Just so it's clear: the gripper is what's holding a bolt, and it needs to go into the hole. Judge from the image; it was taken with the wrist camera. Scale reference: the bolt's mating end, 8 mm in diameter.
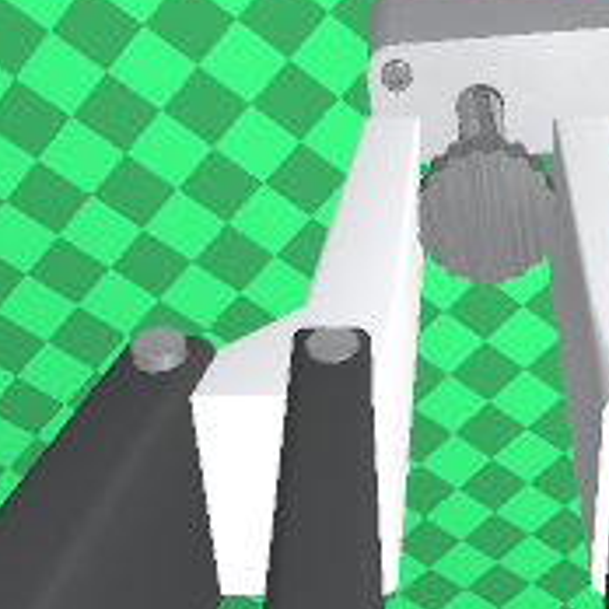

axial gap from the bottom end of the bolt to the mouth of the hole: 2 mm
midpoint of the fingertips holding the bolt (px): (485, 193)
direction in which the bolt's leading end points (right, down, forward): [-0.01, -0.33, 0.94]
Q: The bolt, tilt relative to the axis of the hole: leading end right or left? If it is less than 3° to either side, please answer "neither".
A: neither
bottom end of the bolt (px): (480, 110)
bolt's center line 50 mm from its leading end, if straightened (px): (504, 249)
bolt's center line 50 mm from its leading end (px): (486, 201)
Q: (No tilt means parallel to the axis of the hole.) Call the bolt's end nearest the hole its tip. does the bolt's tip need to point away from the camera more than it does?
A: no
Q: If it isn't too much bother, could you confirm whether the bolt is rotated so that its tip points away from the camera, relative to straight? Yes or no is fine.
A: Yes
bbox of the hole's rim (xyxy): [455, 84, 504, 129]
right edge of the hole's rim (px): (504, 102)
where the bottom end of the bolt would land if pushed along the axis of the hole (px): (479, 106)
